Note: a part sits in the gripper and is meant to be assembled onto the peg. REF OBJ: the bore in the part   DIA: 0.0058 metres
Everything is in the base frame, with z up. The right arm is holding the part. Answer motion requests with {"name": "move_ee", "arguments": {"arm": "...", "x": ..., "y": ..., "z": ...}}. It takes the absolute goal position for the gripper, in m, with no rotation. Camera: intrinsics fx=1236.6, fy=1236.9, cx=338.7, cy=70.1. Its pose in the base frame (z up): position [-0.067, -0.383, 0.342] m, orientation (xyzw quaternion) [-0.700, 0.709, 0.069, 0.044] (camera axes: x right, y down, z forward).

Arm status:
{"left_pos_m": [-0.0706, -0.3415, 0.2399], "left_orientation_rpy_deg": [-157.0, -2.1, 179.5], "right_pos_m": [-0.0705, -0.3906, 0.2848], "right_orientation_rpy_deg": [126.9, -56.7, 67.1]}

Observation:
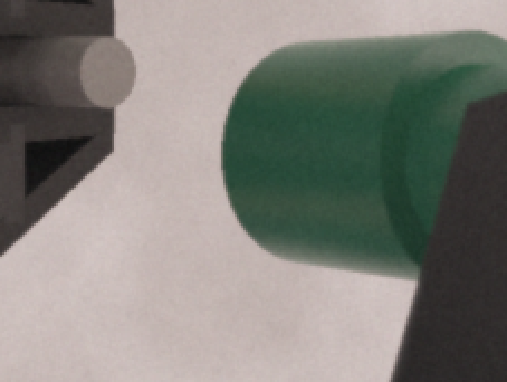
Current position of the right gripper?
[-0.0705, -0.3906, 0.2848]
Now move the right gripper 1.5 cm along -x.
{"name": "move_ee", "arguments": {"arm": "right", "x": -0.0855, "y": -0.3906, "z": 0.2848}}
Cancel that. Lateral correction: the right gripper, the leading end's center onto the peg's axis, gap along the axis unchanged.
{"name": "move_ee", "arguments": {"arm": "right", "x": -0.0659, "y": -0.3917, "z": 0.2829}}
